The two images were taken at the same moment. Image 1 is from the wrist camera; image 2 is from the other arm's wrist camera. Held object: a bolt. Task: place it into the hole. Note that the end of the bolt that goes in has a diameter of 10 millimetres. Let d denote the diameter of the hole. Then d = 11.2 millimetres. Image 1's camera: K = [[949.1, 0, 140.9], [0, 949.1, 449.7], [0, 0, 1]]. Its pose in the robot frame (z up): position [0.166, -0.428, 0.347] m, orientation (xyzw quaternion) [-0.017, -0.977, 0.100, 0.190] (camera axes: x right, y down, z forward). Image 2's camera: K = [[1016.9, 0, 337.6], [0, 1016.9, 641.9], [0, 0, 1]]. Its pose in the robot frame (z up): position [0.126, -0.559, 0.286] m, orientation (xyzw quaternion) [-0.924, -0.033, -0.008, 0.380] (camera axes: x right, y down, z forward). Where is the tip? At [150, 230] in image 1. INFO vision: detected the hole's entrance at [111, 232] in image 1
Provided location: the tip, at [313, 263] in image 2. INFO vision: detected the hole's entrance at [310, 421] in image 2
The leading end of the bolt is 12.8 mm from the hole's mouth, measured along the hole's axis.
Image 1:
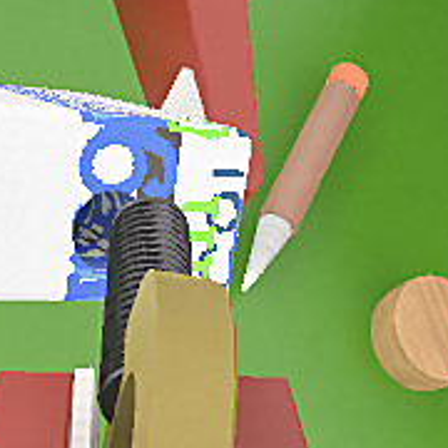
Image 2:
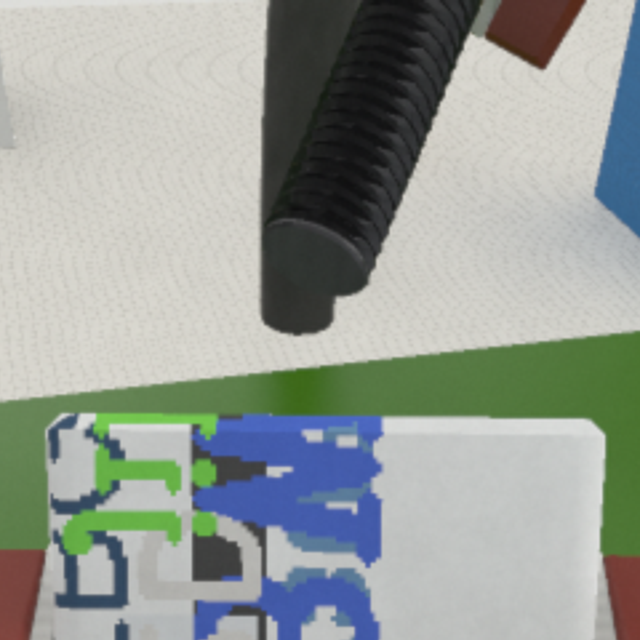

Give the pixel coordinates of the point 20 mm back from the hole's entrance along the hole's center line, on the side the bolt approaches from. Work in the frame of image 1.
[173, 266]

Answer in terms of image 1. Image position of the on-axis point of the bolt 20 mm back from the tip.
[148, 326]

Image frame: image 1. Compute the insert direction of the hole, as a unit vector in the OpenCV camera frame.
[-0.39, -0.39, 0.83]

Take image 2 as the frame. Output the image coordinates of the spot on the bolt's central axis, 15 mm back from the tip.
[374, 116]

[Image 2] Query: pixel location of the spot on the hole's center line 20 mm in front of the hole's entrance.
[312, 180]

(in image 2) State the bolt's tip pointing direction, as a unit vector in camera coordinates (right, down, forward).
[-0.35, 0.92, -0.19]

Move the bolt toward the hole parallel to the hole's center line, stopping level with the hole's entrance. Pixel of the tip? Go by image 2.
[312, 420]

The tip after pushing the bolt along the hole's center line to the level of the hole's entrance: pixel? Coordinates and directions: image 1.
[112, 211]

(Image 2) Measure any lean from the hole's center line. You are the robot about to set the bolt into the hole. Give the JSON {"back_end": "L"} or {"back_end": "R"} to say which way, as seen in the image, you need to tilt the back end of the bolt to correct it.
{"back_end": "L"}

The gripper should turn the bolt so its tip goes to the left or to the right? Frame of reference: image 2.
So the tip goes to the right.

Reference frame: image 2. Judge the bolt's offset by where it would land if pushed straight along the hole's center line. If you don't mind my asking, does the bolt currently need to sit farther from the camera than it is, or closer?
farther

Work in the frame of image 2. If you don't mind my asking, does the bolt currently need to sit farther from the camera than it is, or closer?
farther

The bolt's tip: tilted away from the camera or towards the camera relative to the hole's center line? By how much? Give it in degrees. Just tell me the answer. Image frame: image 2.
22° towards

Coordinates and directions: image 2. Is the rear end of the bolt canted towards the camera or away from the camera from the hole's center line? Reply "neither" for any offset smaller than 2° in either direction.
Away
